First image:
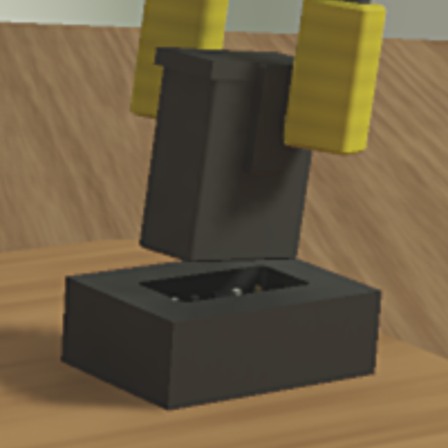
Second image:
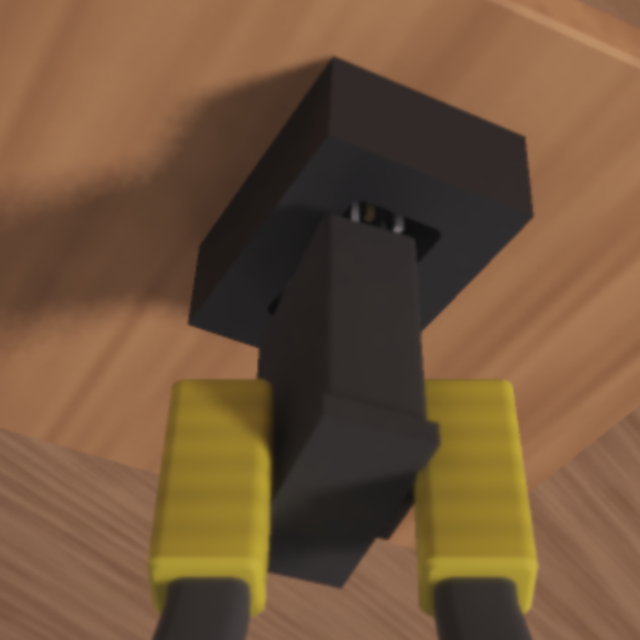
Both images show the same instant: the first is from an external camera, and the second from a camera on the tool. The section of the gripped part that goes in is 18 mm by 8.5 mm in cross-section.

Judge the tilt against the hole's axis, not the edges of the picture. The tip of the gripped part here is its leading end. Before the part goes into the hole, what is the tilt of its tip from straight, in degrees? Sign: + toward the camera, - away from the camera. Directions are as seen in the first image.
+5°
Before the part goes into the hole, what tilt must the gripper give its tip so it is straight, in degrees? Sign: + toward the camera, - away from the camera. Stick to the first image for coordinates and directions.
-5°
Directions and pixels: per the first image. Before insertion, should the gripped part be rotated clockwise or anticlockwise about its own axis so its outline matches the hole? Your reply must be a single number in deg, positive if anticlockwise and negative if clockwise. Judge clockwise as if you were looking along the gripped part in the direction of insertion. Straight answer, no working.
-7
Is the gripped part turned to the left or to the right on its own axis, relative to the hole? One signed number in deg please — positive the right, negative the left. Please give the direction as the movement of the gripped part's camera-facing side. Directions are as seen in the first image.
+7
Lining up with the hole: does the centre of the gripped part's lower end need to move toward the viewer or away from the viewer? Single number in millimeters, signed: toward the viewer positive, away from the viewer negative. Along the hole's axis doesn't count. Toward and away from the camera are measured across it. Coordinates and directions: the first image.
+1.5
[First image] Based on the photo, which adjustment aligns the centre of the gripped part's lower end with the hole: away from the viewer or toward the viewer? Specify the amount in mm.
1.5 mm toward
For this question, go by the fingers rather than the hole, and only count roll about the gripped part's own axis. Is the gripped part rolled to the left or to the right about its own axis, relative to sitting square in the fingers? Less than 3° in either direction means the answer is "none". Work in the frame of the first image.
Left
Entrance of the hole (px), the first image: (224, 283)
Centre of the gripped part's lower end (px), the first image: (218, 253)
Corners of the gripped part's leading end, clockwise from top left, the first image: (135, 246), (247, 243), (299, 259), (188, 263)
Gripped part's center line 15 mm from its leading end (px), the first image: (237, 122)
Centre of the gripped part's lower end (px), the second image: (334, 293)
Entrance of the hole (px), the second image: (351, 273)
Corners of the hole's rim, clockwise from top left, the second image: (356, 197), (446, 232), (347, 341), (263, 312)
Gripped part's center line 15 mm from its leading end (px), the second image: (333, 428)
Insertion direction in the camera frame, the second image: [0.03, -0.69, 0.72]
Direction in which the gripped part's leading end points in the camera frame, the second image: [0.00, -0.61, 0.80]
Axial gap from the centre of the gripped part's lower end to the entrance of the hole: 3.1 mm
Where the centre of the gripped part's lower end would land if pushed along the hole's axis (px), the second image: (335, 266)
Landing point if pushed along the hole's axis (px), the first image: (216, 279)
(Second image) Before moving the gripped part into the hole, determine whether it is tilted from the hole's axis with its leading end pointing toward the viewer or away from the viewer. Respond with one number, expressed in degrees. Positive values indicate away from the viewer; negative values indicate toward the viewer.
+6
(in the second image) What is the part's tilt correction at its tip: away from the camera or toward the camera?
The tip needs 6° toward the camera.
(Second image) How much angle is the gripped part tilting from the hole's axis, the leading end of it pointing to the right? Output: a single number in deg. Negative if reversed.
-2
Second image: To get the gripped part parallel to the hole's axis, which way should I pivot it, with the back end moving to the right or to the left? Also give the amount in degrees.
2° left
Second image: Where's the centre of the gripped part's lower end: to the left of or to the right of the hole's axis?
Left
